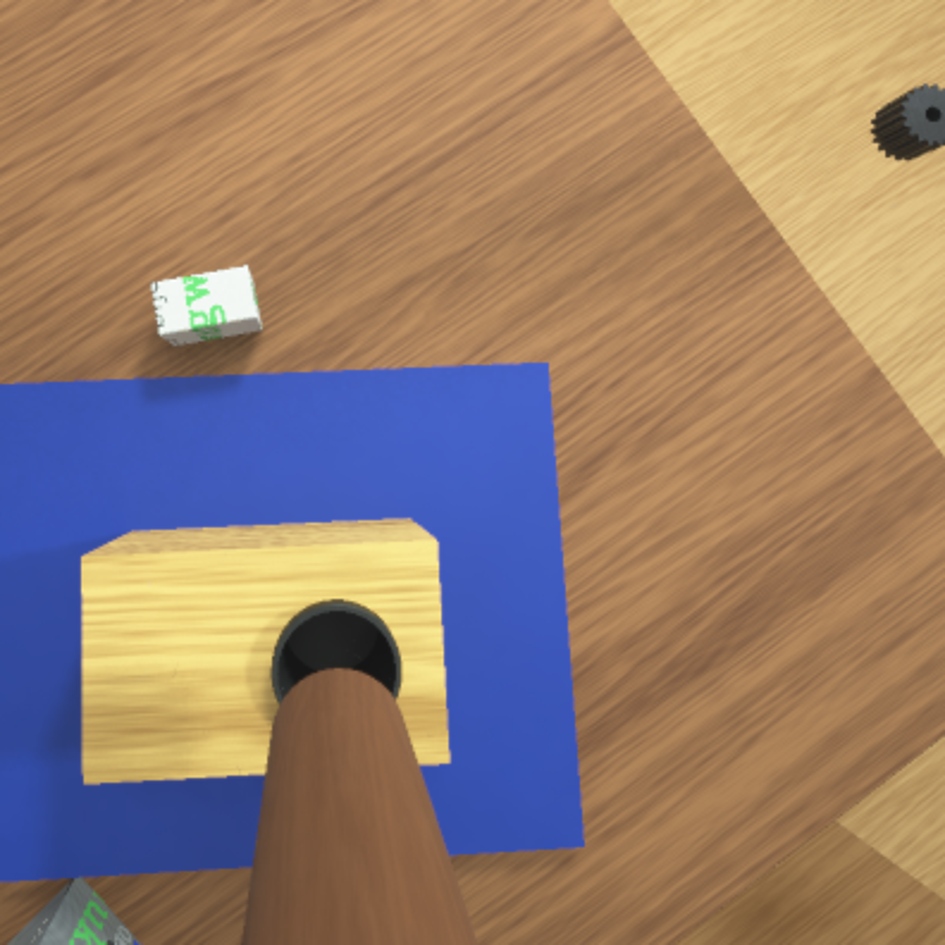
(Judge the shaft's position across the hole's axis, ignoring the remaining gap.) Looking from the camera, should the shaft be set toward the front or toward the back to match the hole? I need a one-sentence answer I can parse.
It should be set toward the front.
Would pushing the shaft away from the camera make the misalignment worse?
Yes
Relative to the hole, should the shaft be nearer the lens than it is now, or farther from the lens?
Nearer
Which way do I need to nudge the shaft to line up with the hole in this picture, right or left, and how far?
Right, 1.2 mm
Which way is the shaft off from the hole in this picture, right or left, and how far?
Left, 1.2 mm
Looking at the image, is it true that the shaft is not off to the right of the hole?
Yes
